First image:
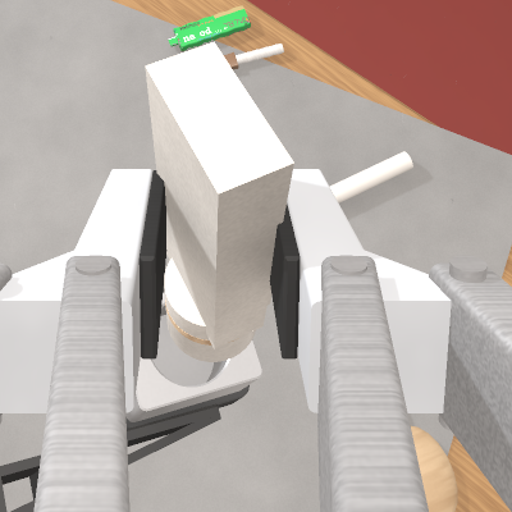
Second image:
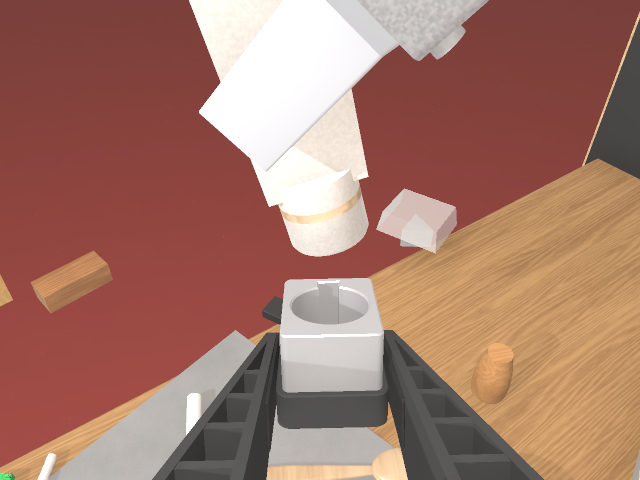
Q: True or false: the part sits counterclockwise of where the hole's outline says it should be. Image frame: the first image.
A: True.

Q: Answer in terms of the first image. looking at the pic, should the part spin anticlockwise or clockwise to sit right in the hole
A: clockwise

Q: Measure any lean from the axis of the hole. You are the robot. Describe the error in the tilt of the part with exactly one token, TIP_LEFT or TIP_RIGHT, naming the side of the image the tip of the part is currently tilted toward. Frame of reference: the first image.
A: TIP_RIGHT

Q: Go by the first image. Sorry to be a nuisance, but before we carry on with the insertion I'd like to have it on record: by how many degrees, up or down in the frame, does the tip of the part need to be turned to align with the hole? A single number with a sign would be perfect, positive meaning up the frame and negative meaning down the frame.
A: +9.5°

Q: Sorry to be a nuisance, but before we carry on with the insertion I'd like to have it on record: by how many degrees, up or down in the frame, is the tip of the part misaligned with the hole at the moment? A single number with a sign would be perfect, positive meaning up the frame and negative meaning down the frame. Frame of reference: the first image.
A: -9.5°

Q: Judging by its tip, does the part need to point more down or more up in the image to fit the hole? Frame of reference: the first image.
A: up
